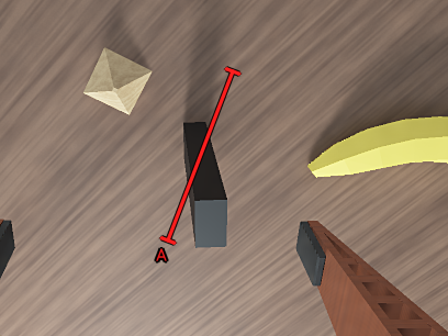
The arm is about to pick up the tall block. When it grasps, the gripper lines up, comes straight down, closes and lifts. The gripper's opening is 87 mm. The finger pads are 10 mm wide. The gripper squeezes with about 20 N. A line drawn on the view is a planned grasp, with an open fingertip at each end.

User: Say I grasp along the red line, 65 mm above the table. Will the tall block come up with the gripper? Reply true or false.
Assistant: false
